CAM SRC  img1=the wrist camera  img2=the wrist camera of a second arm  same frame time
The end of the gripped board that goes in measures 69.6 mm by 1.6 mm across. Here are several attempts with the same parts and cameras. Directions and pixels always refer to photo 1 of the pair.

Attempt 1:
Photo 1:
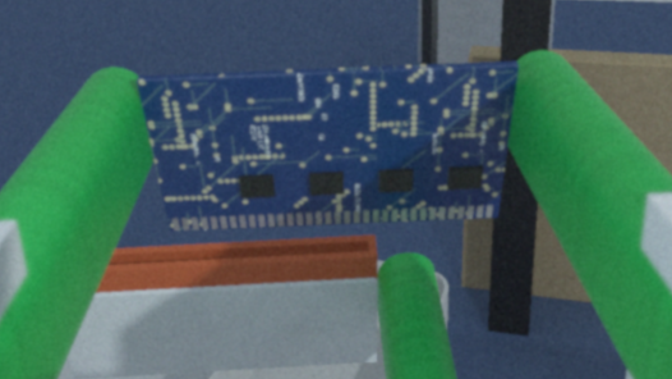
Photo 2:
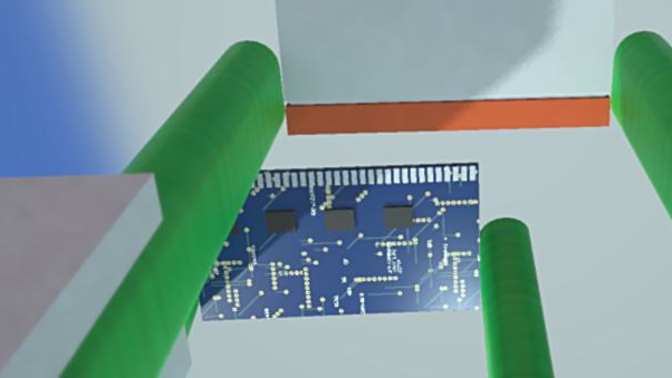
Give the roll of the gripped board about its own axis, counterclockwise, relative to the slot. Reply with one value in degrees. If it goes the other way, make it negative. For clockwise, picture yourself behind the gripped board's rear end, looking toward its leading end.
-0.9
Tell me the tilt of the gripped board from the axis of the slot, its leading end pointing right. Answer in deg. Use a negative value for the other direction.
0.0
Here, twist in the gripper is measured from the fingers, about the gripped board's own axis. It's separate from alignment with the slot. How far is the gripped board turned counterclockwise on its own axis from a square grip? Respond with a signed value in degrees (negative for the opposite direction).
0.0
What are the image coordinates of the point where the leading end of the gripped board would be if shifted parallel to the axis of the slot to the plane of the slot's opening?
[335, 251]

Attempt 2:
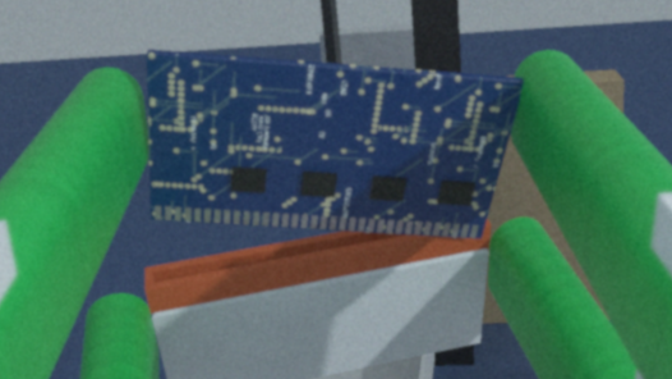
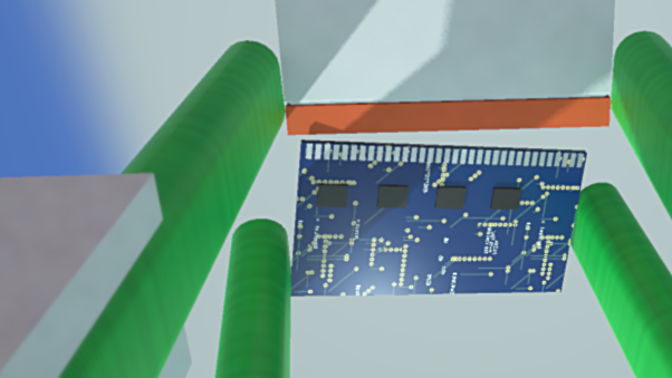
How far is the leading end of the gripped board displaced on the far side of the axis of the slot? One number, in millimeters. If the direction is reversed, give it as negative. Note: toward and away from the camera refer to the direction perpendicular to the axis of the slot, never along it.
0.2
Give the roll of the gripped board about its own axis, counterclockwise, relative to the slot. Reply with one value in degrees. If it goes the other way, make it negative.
-10.6
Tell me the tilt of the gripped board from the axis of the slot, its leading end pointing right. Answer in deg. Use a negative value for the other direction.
-8.4
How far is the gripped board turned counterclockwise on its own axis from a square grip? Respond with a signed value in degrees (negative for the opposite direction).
0.0
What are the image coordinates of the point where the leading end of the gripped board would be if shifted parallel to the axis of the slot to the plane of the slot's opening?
[320, 245]

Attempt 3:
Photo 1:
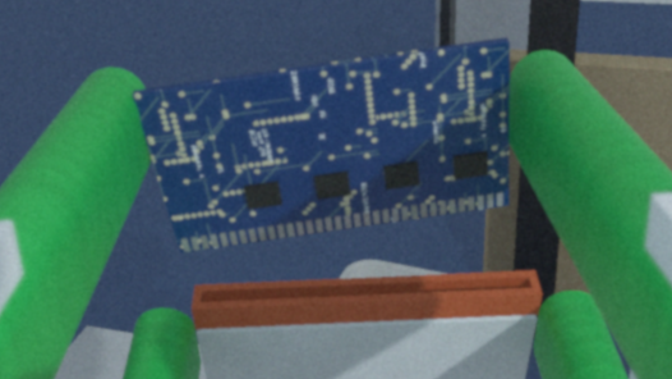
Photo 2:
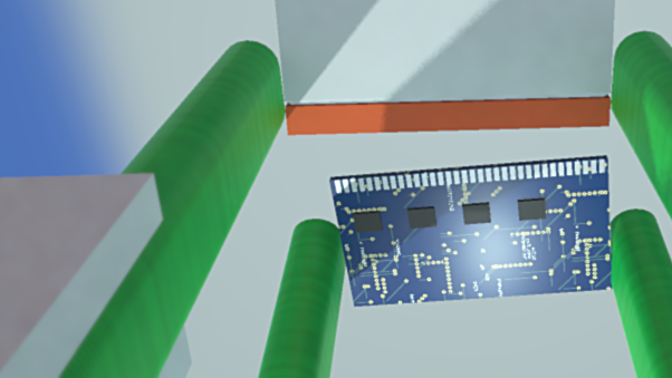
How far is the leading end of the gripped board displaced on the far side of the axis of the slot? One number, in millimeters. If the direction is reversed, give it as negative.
5.6
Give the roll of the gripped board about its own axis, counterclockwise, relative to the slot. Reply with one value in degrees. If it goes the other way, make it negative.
3.3
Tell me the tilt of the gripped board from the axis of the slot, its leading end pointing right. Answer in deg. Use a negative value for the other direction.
5.2
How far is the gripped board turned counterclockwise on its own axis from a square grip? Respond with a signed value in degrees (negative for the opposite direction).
3.0
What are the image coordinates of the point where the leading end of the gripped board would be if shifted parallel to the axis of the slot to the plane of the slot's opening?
[346, 269]
